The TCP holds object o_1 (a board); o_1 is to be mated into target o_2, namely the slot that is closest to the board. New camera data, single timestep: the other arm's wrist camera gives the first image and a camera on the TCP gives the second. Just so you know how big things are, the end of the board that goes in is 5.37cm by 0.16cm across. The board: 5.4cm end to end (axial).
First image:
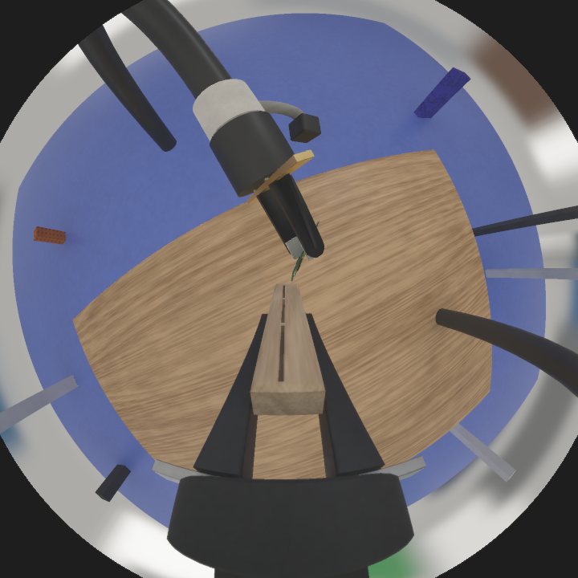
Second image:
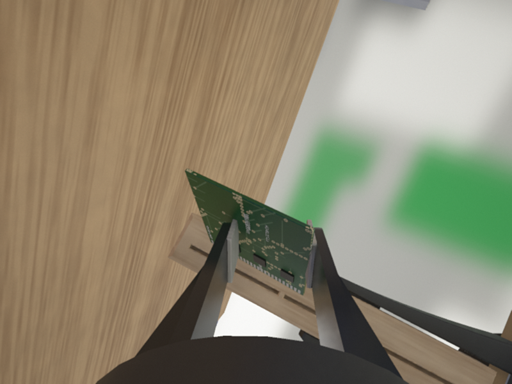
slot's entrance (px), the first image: (284, 290)
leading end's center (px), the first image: (292, 277)
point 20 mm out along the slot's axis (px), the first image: (283, 271)
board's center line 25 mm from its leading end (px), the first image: (303, 255)
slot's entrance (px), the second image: (233, 269)
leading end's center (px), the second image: (254, 266)
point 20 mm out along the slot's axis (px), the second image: (230, 274)
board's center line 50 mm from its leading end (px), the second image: (244, 203)
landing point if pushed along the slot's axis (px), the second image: (254, 262)
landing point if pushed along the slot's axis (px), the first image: (292, 292)

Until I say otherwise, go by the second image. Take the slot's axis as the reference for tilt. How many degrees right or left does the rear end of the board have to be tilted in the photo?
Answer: 3° right.

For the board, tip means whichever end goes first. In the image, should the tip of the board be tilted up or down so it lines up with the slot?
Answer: up

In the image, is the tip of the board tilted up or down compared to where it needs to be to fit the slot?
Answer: down

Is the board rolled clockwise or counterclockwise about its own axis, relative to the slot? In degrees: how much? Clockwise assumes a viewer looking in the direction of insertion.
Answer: clockwise, 5 degrees

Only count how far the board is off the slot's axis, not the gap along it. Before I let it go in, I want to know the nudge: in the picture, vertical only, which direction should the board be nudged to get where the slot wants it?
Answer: Down

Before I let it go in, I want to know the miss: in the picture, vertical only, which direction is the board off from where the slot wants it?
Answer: Up

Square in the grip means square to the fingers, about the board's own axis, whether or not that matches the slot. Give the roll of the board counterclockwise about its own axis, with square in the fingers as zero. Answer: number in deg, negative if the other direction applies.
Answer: -29

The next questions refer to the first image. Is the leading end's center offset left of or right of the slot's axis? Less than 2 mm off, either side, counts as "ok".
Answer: right

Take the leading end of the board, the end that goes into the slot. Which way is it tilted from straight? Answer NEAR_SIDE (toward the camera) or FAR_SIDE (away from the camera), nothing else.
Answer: NEAR_SIDE

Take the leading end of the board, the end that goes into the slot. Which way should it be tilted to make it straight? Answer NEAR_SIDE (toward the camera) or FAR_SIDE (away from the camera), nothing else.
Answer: FAR_SIDE
